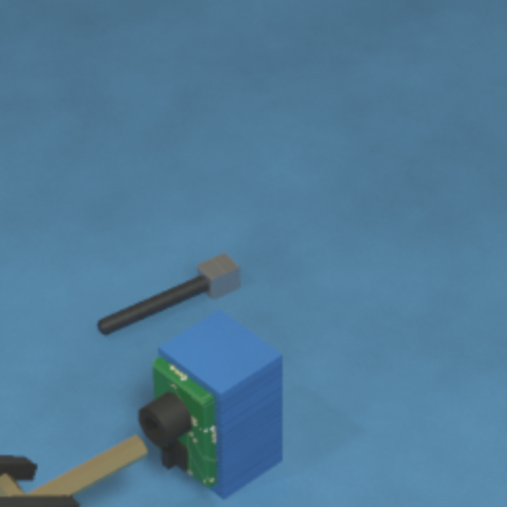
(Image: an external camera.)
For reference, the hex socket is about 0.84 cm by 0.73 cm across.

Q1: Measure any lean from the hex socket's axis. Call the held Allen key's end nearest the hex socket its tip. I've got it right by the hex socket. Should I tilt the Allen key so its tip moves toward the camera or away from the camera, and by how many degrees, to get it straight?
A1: Tip away from the camera, 11°
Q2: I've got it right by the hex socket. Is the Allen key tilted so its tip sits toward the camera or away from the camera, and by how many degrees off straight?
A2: Tip toward the camera, 11°
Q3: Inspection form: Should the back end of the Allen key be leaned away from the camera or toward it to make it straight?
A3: The back end should be leaned 11° toward the camera.
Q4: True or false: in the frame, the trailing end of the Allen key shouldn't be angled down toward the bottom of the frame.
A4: False
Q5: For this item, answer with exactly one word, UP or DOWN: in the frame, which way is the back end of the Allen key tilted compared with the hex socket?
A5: UP
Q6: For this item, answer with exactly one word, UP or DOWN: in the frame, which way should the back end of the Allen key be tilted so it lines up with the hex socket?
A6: DOWN
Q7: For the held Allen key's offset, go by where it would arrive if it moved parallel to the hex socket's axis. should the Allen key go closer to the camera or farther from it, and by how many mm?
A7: farther from the camera, 6.1 mm
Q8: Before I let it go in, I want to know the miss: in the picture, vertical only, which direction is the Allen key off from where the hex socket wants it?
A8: Down
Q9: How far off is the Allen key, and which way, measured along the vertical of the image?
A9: 2.9 mm toward the bottom
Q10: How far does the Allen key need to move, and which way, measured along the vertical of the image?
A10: 2.9 mm toward the top
